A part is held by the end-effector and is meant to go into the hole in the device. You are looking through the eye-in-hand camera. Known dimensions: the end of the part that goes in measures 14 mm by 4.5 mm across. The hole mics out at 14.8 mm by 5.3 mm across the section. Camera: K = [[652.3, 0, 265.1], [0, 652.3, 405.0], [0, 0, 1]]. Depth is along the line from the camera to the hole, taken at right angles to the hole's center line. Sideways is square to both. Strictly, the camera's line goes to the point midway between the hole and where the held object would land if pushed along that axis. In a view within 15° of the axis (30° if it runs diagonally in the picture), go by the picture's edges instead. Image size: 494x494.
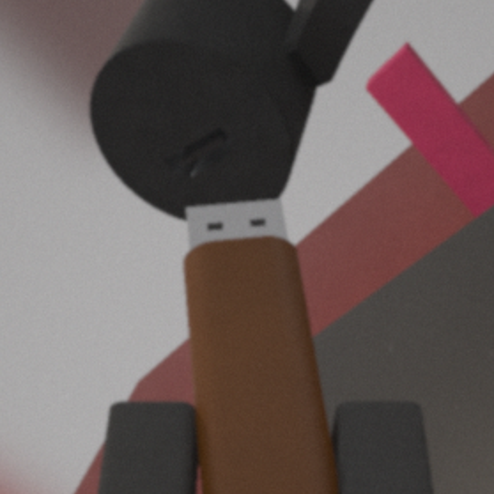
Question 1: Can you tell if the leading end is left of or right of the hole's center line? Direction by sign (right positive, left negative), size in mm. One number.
8.7

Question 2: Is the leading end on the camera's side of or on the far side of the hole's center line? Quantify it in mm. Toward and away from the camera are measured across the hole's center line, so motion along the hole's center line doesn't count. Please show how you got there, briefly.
Leading end at (234, 213), hole at (200, 155)
Gap along the axis ≈ 25.2 mm
Pushed straight in, it lands at (270, 113)
Its miss has a component of 68.9 px towards the camera
Scale that way ≈ 4.7 px/mm
Offset = 68.9 / 4.7 = 14.7 mm
Final answer: camera's side, 14.7 mm

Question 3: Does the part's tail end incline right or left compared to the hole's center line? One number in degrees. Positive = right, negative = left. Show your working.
Leading end at (234, 213)
30 mm back along its center line: (257, 389)
If it were straight, that would be at (175, 373)
The difference has a component of 82.4 px right
At about 7.82 px/mm, that's 82.4 / 7.82 = 10.5 mm
Its tail end leans asin(10.5 / 30) = 20° that way, so its leading end points left
Final answer: 20

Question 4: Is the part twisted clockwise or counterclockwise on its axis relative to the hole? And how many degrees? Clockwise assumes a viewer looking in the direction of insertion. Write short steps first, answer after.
Across its leading end, its midline runs from (187, 217) to (280, 208)
Matched to the hole, that would run from (200, 235) to (271, 188)
So it's rolled about 38° clockwise
Final answer: clockwise, 38 degrees

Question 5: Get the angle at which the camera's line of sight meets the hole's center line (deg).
41 degrees

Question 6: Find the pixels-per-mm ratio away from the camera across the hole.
4.3

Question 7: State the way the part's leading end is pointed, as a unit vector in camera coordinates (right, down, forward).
[-0.12, -0.89, 0.44]

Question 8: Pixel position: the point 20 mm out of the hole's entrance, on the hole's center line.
(167, 228)
